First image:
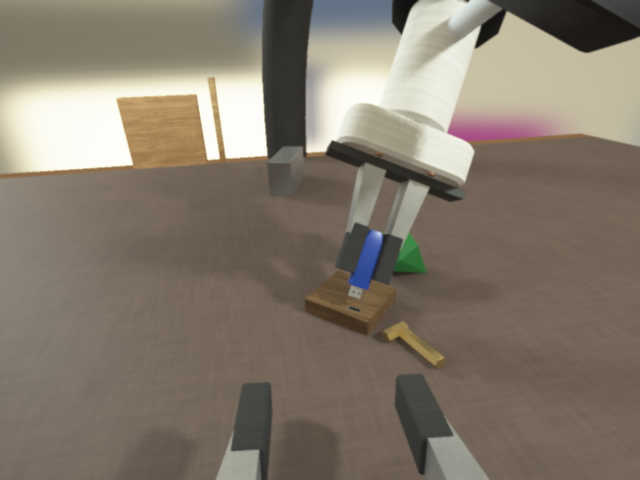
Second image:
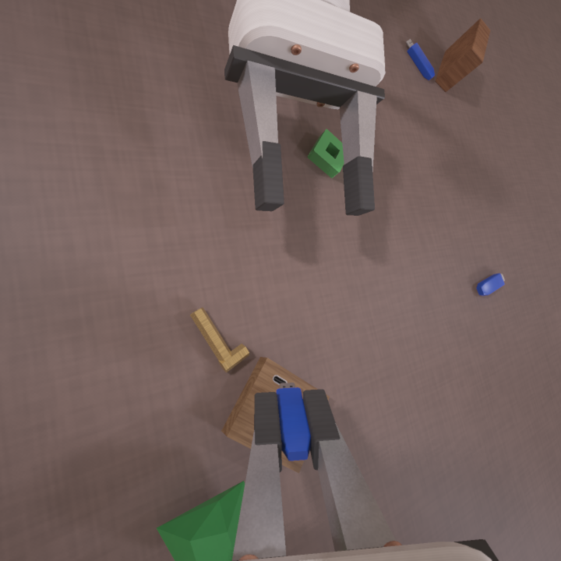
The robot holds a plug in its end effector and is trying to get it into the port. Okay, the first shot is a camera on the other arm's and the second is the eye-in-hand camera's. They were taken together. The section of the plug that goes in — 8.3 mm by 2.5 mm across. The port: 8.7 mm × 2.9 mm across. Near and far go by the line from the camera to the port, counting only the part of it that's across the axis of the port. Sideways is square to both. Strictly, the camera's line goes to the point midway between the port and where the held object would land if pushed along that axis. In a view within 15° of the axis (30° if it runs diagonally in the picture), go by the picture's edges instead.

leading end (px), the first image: (354, 297)
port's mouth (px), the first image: (354, 309)
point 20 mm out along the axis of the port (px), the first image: (354, 282)
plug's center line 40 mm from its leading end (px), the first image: (374, 236)
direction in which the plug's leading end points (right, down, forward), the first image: [-0.32, 0.95, -0.05]
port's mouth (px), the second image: (280, 381)
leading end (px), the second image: (287, 384)
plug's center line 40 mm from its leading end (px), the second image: (296, 448)
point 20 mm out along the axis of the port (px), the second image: (297, 386)
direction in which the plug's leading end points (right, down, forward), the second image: [-0.07, -0.29, 0.95]
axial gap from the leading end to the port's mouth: 8.3 mm
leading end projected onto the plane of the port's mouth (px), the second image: (280, 382)
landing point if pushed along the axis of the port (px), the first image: (354, 308)
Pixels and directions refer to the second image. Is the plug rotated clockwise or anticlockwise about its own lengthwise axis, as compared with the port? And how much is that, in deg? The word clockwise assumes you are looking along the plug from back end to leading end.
anticlockwise, 38°
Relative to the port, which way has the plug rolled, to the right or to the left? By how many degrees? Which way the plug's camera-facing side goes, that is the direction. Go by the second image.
left, 38°
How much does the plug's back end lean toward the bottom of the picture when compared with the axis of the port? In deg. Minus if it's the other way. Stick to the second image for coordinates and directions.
+33
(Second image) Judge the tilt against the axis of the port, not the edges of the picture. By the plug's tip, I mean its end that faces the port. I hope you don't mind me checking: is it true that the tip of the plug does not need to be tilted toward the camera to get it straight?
No
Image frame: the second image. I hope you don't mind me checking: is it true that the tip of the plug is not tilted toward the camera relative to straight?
Yes
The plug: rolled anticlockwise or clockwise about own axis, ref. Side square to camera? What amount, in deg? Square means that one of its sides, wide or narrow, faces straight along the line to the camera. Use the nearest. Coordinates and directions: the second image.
clockwise, 7°
